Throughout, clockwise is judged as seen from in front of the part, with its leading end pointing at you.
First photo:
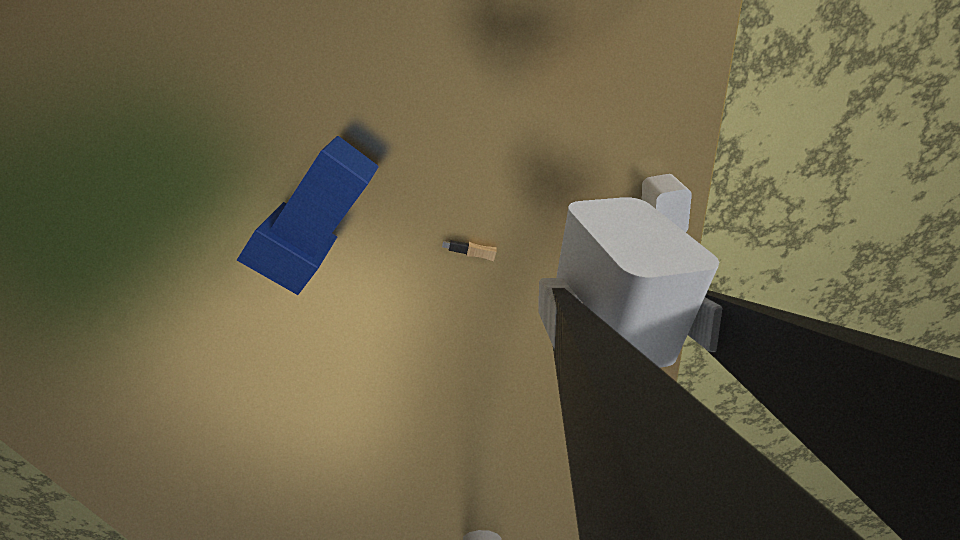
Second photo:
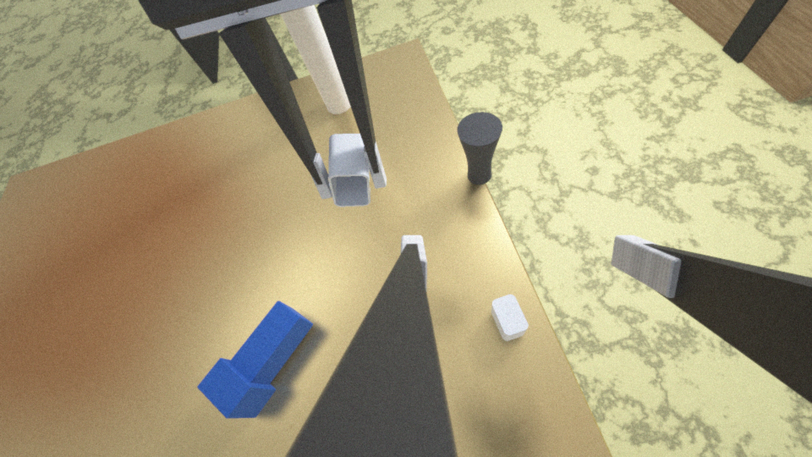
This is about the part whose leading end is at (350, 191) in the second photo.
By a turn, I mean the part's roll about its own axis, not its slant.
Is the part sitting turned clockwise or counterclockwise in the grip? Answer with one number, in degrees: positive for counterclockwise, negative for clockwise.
-13.5
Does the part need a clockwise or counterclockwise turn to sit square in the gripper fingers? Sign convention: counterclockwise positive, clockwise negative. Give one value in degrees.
13.5
